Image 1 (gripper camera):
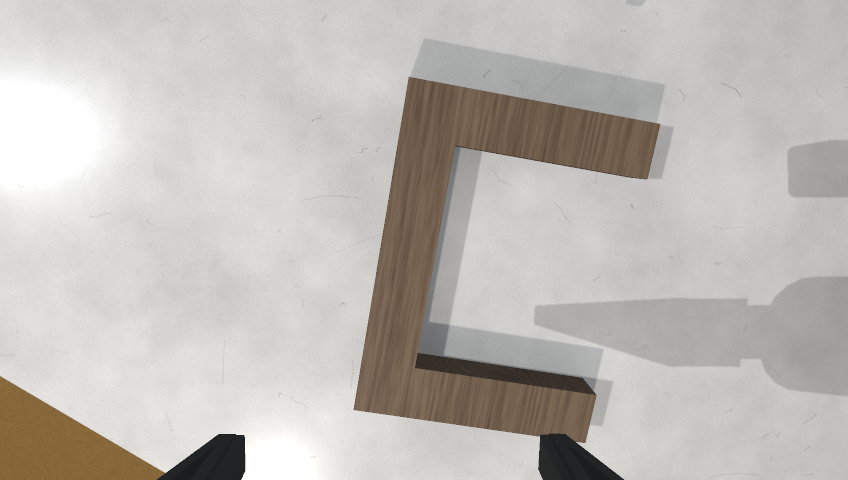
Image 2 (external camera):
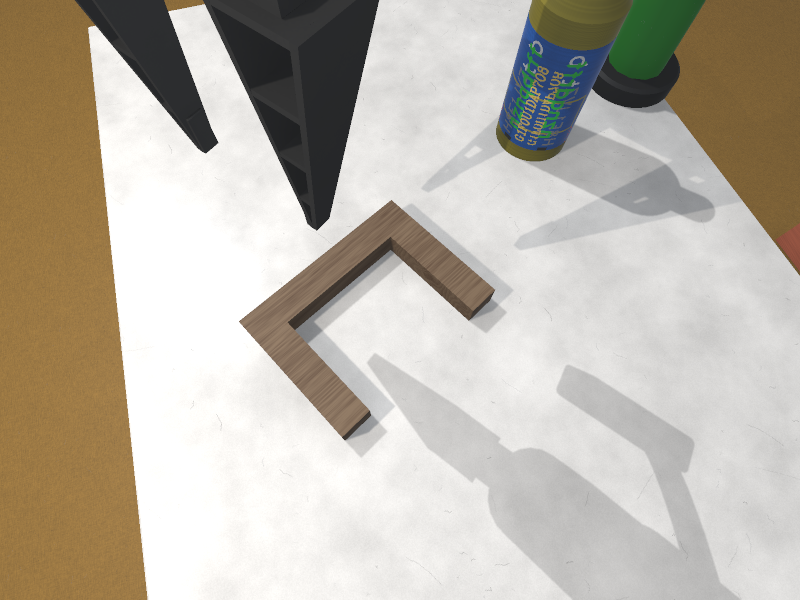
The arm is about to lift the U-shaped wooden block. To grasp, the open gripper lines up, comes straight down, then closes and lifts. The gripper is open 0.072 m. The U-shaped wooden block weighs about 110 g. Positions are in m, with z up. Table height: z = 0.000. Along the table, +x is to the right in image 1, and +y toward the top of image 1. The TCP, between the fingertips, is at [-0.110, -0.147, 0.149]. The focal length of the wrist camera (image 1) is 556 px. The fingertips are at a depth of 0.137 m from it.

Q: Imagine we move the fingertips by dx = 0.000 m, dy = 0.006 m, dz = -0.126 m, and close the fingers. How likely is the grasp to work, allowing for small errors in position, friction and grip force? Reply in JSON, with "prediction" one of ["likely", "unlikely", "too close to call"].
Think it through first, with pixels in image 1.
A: Open fingertips: [319, 294] and [473, 296]
Their height above the table: 0.023 m
Way in: clear.
Between the pads: nothing. They close 0.002 m short of it.
Answer: {"prediction": "unlikely"}

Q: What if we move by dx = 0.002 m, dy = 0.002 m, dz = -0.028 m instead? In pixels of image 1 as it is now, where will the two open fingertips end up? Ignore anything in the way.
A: [279, 393] and [522, 393]

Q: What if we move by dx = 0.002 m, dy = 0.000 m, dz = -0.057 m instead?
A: [295, 363] and [503, 364]
